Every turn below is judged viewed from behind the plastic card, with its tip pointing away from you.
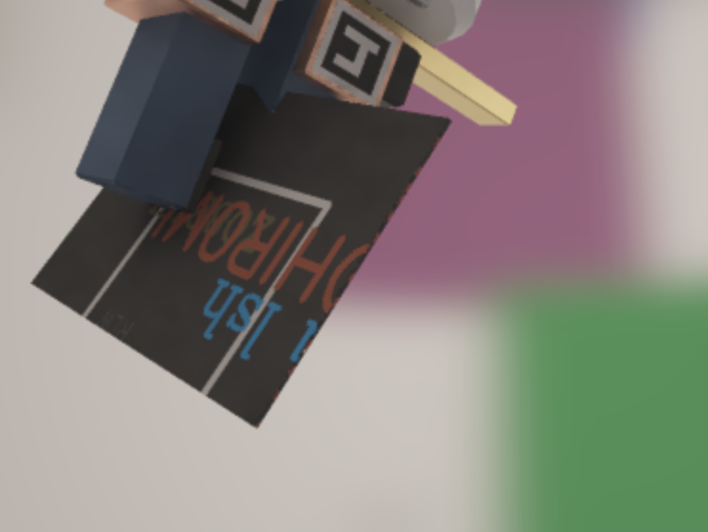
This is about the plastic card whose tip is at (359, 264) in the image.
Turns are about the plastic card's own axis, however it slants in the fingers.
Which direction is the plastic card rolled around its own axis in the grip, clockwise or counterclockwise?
Counterclockwise
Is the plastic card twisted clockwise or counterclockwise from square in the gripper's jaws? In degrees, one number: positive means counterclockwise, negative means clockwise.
12.6
